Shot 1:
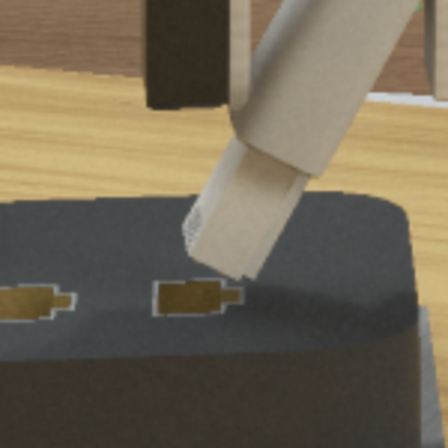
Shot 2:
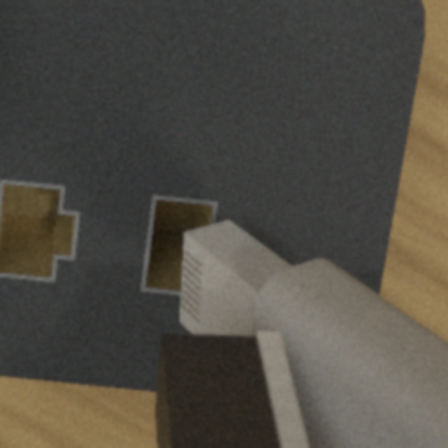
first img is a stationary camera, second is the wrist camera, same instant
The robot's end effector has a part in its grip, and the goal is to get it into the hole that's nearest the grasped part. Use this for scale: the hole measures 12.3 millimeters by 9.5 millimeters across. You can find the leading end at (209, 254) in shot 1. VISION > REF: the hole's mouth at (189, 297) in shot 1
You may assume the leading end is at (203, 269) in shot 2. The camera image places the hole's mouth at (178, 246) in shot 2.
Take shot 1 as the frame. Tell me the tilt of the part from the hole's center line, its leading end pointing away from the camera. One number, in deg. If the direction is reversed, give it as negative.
-1
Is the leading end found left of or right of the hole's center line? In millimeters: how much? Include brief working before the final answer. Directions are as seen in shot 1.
Leading end at (209, 254), hole at (189, 297)
Gap along the axis ≈ 5.0 mm
Pushed straight in, it lands at (210, 296)
Its miss has a component of 21.3 px right
Scale that way ≈ 8.71 px/mm
Offset = 21.3 / 8.71 = 2.4 mm
=> 2.4 mm right
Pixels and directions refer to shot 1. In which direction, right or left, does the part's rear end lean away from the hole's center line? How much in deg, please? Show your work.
Leading end at (209, 254)
30 mm back along its center line: (334, 29)
If it were straight, that would be at (205, 1)
The difference has a component of 129.6 px right
At about 8.74 px/mm, that's 129.6 / 8.74 = 14.8 mm
Its rear end leans asin(14.8 / 30) = 30° that way, so its leading end points left
=> 30° right
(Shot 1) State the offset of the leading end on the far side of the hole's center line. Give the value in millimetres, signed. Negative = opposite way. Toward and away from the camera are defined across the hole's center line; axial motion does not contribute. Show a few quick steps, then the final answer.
Shot 1: leading end at (209, 254), hole at (189, 297)
Shot 2: leading end at (203, 269), hole at (178, 246)
Let g be the gap along the axis, d the offset away from shot 1's camera, and s the offset to the right in shot 1
s ≈ 2.4 mm
In shot 1 it looks 4.8 mm out along the axis: 0.95 g + 0.3 d = 4.8
In shot 2 it looks 3.0 mm out along the axis: 0.51 g - 0.83 d + 0.24 s = 3.0
Solving: g = 5.0 mm, d = 0.2 mm
=> 0.2
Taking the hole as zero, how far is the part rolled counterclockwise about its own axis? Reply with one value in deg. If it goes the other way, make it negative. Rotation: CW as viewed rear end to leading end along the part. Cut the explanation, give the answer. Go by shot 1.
4
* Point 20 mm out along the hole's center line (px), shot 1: (185, 129)
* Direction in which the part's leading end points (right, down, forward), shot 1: [-0.49, 0.87, 0.04]
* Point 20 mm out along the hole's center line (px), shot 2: (198, 349)
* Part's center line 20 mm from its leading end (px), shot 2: (321, 369)
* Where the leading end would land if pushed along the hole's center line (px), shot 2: (198, 247)
